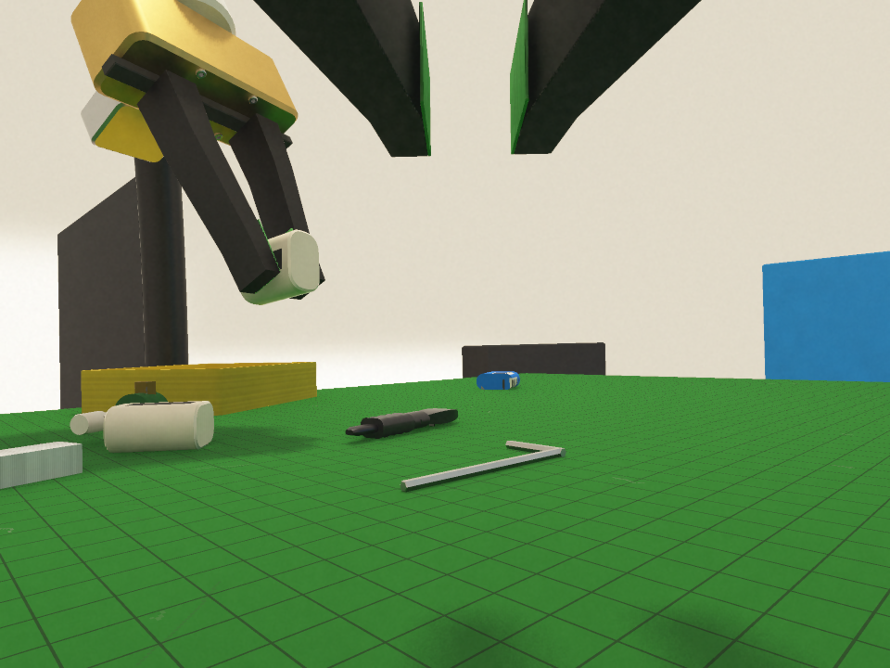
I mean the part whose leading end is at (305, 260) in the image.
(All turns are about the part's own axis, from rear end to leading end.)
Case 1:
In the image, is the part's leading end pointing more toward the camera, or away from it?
toward
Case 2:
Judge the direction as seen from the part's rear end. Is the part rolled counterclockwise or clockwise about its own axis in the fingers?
counterclockwise
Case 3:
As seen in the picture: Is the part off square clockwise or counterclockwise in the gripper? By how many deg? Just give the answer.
clockwise, 5 deg
